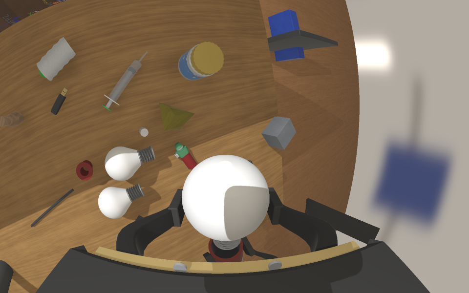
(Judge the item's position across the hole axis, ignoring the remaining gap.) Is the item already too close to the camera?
No
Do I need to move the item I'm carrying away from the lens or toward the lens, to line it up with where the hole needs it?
I need to move it toward the lens.
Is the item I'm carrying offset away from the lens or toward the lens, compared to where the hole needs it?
It's offset away from the lens.
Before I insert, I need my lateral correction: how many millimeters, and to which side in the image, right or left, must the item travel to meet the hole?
2.0 mm, left
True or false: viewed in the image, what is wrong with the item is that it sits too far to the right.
True
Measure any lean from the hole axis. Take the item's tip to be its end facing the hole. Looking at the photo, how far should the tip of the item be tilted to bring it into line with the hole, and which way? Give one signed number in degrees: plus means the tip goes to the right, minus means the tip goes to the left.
2.6°
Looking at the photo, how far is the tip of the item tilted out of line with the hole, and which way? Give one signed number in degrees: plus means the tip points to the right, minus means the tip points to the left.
-2.6°
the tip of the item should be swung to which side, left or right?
right
